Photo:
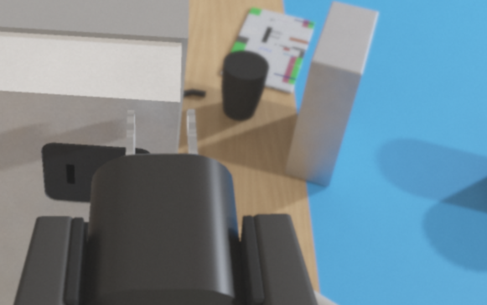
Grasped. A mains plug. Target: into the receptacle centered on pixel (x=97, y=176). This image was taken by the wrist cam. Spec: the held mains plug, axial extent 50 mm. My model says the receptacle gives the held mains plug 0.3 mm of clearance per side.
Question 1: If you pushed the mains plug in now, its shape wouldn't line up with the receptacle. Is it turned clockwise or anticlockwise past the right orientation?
It's turned anticlockwise past it.
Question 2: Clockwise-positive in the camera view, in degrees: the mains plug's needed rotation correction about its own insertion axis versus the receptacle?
4°
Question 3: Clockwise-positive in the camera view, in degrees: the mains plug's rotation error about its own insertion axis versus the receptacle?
-4°
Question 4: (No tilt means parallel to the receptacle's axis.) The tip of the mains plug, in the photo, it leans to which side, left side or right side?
left
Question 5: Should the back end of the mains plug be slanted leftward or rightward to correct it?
It should be slanted leftward.
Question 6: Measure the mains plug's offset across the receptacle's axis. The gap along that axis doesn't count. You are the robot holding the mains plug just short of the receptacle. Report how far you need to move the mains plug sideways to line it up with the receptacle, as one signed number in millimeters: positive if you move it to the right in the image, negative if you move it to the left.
-13.0 mm
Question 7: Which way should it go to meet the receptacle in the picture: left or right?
Left
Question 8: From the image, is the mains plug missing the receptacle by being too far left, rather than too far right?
No
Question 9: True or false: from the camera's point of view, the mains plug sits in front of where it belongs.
True
